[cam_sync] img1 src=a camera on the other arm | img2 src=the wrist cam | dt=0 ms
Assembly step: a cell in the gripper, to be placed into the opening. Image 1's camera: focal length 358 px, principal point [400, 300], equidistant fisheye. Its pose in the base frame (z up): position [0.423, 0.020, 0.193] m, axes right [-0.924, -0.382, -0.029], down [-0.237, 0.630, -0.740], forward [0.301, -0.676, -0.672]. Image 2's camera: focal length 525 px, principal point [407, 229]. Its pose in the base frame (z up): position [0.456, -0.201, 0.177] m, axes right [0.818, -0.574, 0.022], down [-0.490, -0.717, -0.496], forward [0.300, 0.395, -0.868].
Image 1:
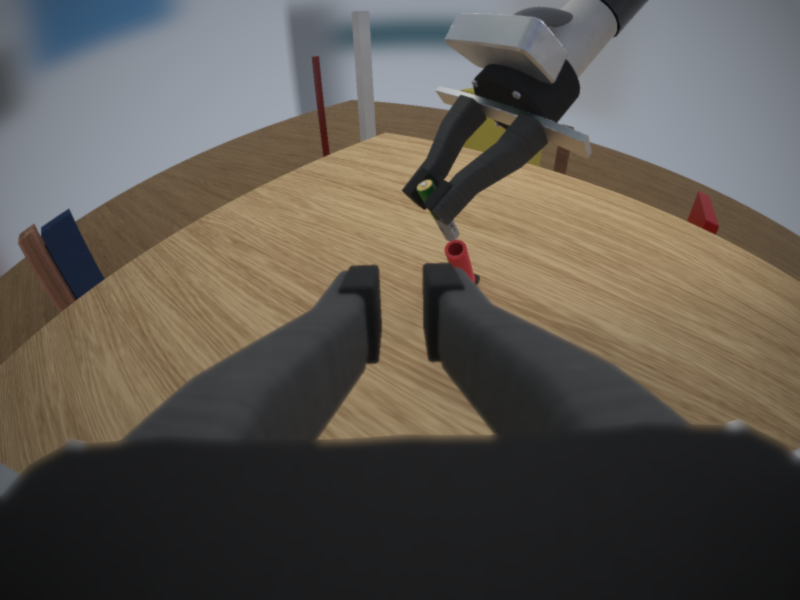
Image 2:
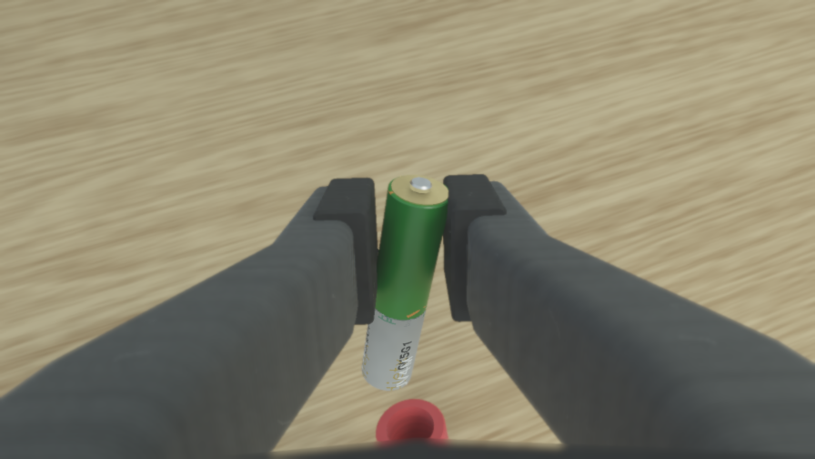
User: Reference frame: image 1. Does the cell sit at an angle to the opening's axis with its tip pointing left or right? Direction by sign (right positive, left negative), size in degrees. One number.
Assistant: +8
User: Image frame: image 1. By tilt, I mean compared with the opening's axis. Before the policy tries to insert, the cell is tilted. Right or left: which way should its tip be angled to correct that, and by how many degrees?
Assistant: Left, 8 degrees
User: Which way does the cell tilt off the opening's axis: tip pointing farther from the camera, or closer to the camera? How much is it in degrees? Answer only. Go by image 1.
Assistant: Closer, 16 degrees
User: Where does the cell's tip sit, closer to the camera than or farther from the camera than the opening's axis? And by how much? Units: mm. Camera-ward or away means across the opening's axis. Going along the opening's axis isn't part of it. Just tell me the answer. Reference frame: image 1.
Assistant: Closer, 1.6 mm
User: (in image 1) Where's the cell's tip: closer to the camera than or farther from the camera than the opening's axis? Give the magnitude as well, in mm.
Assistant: Closer, 1.6 mm
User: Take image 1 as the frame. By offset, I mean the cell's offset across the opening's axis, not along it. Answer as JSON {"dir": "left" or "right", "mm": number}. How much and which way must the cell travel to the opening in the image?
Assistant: {"dir": "left", "mm": 0.9}
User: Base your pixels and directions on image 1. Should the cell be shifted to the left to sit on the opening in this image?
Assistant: Yes
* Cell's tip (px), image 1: [452, 235]
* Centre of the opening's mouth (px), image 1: [455, 248]
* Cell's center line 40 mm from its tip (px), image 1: [427, 190]
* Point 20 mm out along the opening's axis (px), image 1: [450, 233]
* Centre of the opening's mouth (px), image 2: [410, 427]
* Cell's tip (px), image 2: [386, 371]
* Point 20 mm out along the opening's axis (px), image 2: [394, 368]
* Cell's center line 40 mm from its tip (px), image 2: [416, 209]
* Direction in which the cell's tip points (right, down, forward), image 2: [-0.15, 0.82, 0.55]
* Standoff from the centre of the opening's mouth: 19.4 mm
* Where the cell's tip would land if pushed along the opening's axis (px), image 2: [402, 428]
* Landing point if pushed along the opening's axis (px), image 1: [457, 250]
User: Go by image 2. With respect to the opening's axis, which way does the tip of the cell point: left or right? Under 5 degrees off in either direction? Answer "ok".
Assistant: Left
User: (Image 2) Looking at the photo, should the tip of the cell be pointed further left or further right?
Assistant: It should be pointed further right.
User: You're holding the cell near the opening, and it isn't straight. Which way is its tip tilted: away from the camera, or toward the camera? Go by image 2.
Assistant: away
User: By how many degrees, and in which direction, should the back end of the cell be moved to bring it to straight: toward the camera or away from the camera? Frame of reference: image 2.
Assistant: 4°, away from the camera
